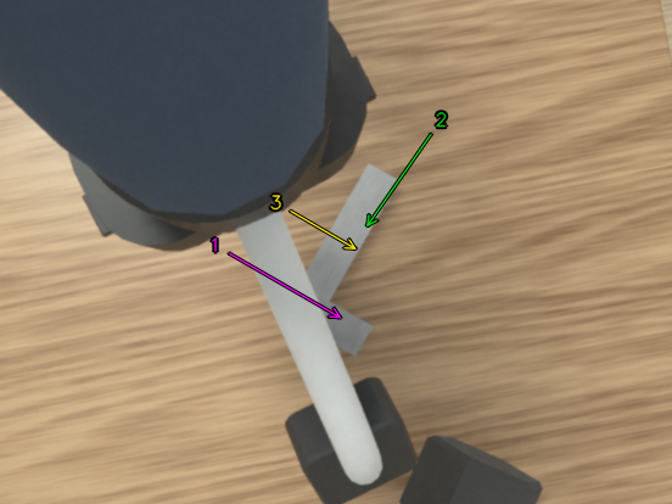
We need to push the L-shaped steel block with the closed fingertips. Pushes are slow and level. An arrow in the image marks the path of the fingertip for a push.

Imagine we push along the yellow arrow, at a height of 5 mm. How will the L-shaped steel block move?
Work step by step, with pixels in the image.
The push goes from (290, 210) to (355, 248).
In the image, it goes mostly right.
The center of mass is at (340, 265).
The push's line passes above the center of mass.
Pushing right, above the center of mass, turns it clockwise.
Answer: It slides, and turns clockwise by about 25° (seen from above).
